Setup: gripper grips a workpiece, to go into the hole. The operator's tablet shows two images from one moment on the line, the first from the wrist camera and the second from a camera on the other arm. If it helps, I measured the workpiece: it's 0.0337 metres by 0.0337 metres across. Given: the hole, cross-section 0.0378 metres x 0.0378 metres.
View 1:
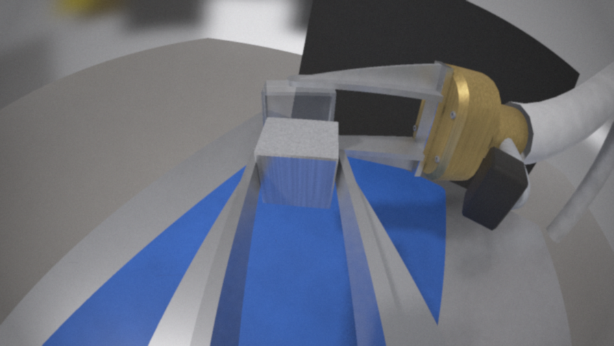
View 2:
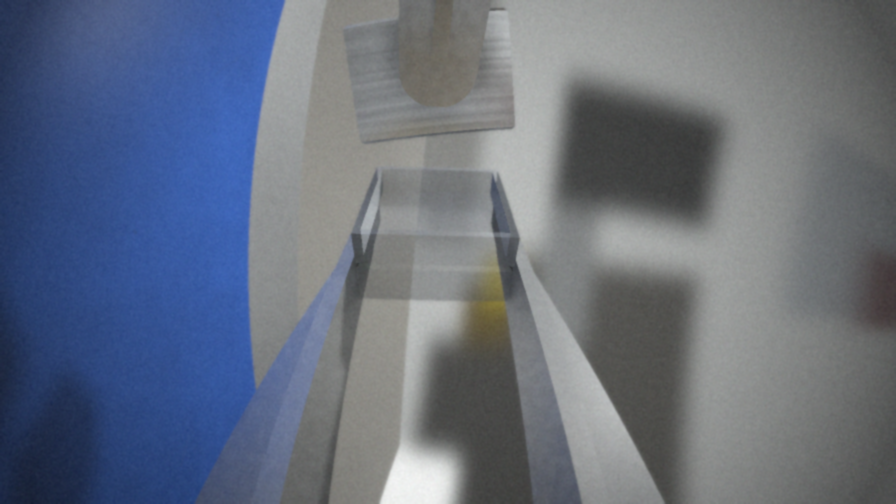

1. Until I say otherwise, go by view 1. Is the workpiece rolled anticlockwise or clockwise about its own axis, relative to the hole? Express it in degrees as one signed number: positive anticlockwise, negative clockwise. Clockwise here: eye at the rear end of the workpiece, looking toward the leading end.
0
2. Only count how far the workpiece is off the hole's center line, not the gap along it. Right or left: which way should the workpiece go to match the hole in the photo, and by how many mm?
Left, 2.2 mm
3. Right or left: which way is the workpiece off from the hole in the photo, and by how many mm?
Right, 2.2 mm
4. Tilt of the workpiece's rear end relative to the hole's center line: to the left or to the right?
left
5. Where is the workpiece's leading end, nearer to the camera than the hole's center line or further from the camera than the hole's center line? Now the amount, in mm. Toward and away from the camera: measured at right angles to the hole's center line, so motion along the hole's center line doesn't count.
further, 0.1 mm
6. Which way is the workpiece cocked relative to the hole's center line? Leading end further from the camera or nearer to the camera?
nearer
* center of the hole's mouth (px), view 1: (298, 125)
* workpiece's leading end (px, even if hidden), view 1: (302, 145)
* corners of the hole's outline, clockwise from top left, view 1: (264, 95), (332, 96), (327, 151), (268, 151)
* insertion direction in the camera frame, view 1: [-0.02, -0.63, 0.78]
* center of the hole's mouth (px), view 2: (436, 195)
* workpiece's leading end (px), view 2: (438, 122)
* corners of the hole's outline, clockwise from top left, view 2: (382, 169), (492, 171), (510, 232), (360, 229)
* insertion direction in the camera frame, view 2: [-0.04, 0.80, 0.60]
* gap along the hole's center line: 22.7 mm
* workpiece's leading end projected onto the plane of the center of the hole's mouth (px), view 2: (436, 198)
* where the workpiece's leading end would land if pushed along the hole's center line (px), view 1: (301, 125)
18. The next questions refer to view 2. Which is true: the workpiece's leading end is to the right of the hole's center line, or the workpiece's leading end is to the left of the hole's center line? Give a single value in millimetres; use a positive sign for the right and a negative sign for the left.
0.0
